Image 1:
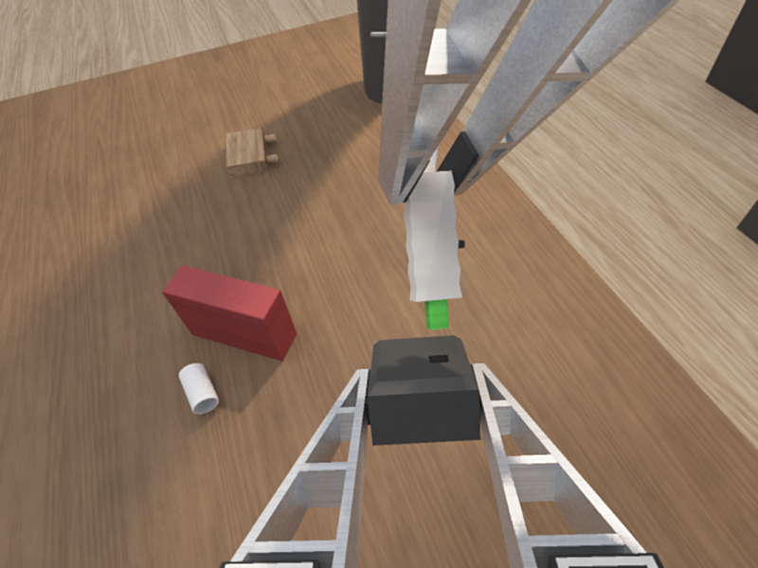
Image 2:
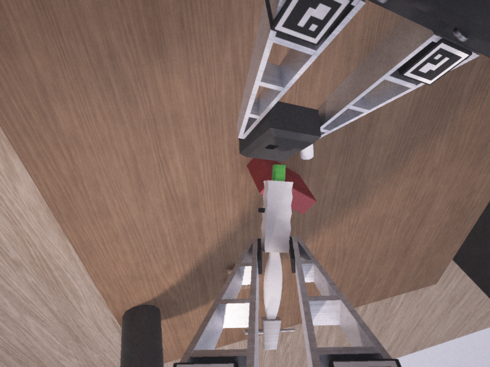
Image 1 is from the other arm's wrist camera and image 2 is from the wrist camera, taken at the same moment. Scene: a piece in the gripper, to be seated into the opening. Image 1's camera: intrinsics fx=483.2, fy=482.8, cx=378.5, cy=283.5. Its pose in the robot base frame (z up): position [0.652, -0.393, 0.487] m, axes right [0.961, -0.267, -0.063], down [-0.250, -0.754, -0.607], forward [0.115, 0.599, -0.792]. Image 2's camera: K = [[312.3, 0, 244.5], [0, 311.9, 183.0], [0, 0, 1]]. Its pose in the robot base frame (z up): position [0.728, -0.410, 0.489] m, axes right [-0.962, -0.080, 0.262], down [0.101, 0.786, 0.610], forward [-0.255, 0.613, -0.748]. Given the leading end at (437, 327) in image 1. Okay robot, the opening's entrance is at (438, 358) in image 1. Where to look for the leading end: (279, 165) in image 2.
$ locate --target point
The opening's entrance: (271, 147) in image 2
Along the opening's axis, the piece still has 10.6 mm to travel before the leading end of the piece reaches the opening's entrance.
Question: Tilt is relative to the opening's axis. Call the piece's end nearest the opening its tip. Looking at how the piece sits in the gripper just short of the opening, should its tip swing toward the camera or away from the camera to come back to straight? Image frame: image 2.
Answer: Its tip should swing 11° away from the camera.
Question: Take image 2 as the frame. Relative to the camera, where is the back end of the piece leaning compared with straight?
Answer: Away from the camera
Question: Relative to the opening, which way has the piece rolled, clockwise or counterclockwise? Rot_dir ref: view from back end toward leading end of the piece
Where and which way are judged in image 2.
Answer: Counterclockwise
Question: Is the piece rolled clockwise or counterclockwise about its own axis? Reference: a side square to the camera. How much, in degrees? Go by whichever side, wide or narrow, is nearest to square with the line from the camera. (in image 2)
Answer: Hard to tell from this view: somewhere between 41 deg clockwise and 1 deg counterclockwise. A closer look or another angle would help.
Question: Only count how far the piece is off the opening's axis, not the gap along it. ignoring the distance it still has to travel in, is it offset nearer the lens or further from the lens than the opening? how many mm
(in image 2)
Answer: nearer the lens, 4.4 mm
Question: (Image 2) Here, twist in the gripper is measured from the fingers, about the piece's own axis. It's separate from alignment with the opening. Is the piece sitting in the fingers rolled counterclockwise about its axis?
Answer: No
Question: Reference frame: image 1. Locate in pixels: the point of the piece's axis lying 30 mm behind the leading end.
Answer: (428, 206)
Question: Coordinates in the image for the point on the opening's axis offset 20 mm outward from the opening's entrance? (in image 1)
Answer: (434, 285)
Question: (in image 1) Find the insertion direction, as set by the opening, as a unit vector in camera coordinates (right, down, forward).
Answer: [0.08, 0.96, 0.26]
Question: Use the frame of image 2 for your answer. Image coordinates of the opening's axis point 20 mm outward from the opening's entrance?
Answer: (274, 188)
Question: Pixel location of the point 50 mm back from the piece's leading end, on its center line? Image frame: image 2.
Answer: (273, 279)
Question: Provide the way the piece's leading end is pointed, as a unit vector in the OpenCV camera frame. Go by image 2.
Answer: [0.06, -1.00, 0.06]
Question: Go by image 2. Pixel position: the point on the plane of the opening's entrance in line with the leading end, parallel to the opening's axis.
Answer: (277, 143)
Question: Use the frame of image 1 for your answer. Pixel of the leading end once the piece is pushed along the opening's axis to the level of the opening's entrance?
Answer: (439, 367)
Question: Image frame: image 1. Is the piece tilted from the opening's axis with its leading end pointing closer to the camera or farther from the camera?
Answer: Closer
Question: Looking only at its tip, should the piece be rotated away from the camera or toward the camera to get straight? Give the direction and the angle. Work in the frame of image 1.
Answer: Away from the camera, 13°
